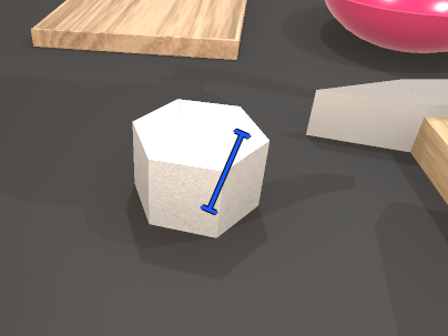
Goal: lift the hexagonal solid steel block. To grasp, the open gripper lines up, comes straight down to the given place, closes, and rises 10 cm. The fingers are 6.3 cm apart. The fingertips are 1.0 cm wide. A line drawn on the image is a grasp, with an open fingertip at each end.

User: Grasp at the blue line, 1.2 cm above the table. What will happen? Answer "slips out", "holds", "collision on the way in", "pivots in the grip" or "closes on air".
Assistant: collision on the way in
